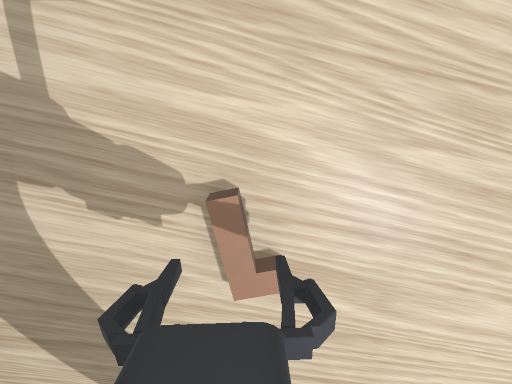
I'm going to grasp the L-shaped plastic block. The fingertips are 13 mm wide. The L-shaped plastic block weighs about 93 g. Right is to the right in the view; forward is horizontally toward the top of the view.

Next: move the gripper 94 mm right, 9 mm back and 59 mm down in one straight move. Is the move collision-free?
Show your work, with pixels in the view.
Path of the gripper's tip: [228, 263] to [318, 237]
Height above the table: 52 mm to -7 mm
After 53 mm, a finger hits the L-shaped plastic block at [235, 244].
Answer: No.

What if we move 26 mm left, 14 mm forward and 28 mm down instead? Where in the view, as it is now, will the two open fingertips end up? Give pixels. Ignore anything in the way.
[161, 234] and [245, 231]
